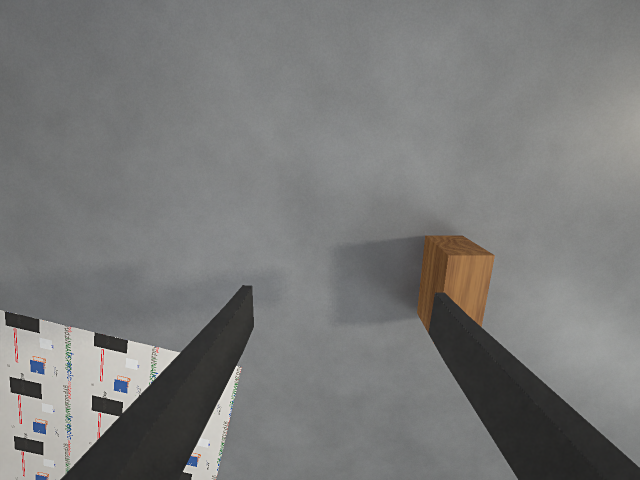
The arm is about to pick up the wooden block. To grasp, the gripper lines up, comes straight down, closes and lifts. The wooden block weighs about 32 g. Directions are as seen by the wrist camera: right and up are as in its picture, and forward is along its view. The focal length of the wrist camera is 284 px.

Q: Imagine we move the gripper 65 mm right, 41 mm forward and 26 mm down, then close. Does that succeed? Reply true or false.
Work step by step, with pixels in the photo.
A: Open fingertips: (367, 331) and (506, 336)
Their height above the table: 21 mm
Way in: clear.
The fingers overlap it by 17 mm from their tips.
Width at the pads: 24 mm
Once gripped, the pads press on it head-on.
Weight: about 32 g
Center of mass: (450, 288), 27 mm horizontally from the middle of where it's gripped
The pads can hold that.
Answer: true

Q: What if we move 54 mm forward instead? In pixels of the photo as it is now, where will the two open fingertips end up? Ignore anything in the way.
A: (271, 288) and (400, 293)

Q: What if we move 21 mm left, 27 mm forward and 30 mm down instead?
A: (229, 346) and (379, 352)

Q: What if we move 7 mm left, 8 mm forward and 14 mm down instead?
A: (242, 330) and (411, 337)
